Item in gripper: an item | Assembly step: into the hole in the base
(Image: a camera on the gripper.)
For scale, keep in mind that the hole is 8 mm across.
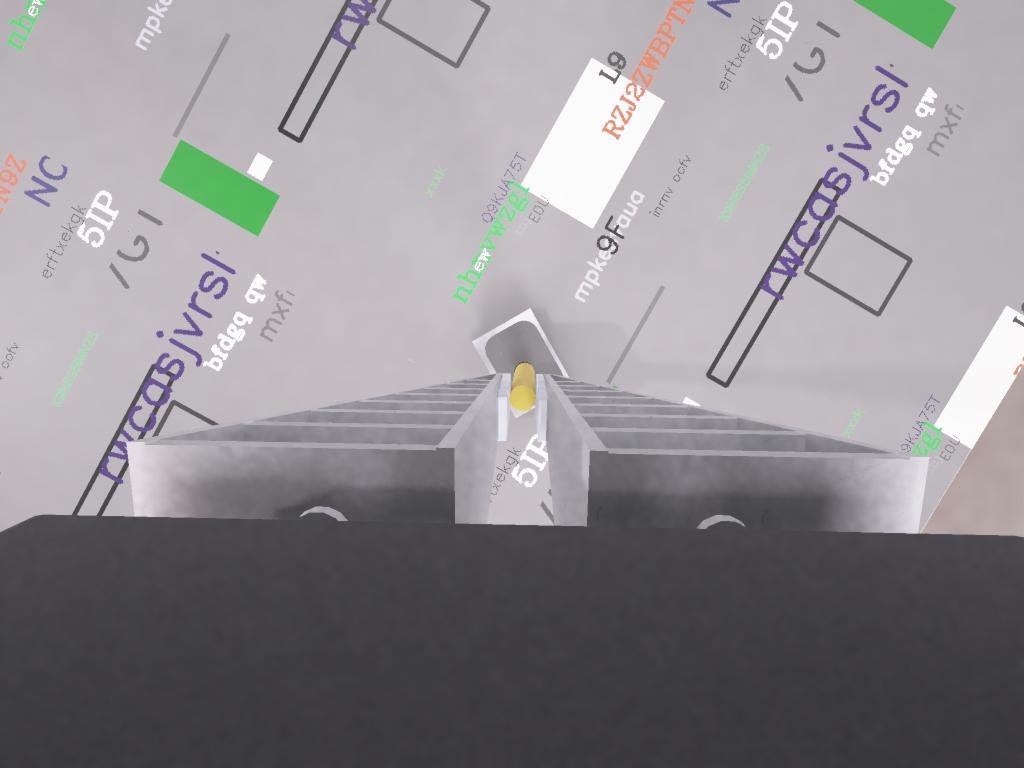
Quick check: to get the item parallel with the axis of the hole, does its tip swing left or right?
left
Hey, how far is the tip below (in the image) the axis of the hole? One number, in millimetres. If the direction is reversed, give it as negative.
-0.1
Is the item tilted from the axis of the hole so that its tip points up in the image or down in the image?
up
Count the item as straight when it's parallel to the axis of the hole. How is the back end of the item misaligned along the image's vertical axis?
Tilted down
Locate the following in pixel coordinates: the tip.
(524, 372)
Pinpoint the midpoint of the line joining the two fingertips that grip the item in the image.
(522, 390)
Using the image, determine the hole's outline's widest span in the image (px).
20
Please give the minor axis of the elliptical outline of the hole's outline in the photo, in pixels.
20
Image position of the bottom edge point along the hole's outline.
(524, 382)
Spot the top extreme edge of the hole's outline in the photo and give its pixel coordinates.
(524, 362)
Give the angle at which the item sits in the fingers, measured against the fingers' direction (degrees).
1
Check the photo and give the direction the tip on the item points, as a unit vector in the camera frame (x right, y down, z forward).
[0.03, -0.15, 0.99]
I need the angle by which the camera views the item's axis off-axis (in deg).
8
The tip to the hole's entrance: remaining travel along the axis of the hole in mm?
Hard to tell from nearly end-on: roughly 0 to 15 mm. A side view would settle it.
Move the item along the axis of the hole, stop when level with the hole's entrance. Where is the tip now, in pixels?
(524, 372)
